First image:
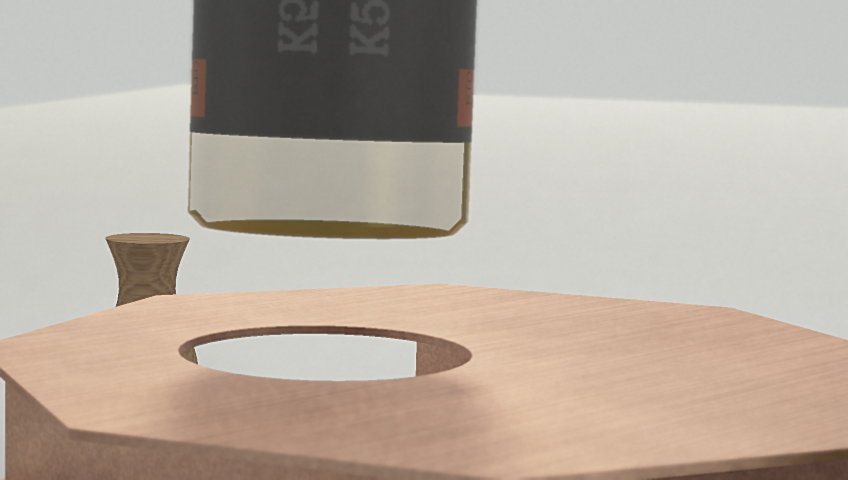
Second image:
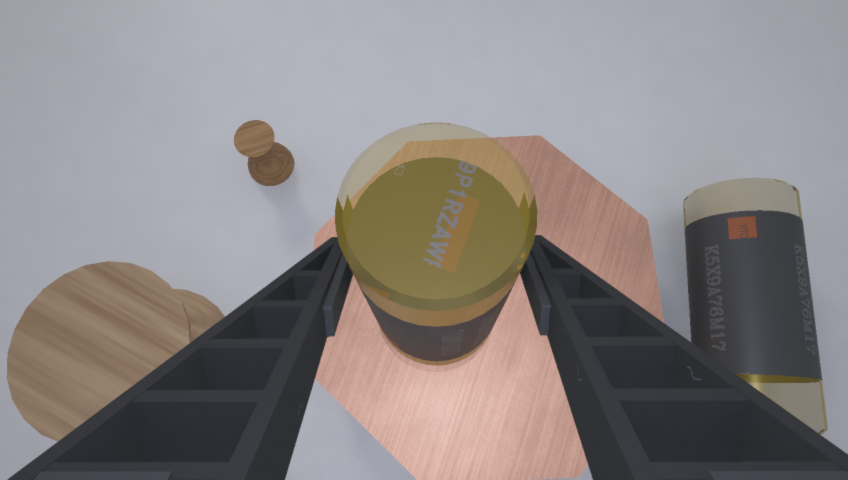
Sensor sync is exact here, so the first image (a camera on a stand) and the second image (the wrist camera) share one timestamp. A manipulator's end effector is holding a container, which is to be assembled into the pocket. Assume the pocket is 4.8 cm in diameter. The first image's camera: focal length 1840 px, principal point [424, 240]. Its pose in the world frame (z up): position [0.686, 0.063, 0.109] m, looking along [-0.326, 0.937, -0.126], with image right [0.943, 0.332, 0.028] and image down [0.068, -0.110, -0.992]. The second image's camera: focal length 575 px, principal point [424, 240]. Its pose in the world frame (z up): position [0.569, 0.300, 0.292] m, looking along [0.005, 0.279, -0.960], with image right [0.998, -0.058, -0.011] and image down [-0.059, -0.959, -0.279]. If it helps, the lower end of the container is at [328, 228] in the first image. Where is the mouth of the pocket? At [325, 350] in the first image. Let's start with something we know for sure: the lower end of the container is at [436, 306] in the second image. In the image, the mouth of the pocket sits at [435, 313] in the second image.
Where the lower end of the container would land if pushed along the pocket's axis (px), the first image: [325, 351]
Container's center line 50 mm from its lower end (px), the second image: [436, 270]
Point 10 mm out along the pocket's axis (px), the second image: [435, 309]
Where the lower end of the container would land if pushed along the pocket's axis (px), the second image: [436, 314]

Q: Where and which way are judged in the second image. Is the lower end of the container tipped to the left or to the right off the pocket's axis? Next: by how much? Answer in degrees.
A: Right, 1°
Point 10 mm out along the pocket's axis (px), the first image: [327, 290]
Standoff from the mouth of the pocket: 20.2 mm

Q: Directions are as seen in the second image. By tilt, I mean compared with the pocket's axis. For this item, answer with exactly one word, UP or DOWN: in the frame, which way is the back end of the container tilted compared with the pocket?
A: UP

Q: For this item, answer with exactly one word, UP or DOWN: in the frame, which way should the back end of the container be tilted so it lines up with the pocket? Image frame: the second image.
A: DOWN
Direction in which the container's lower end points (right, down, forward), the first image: [-0.04, 1.00, 0.07]
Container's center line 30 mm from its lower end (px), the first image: [334, 42]
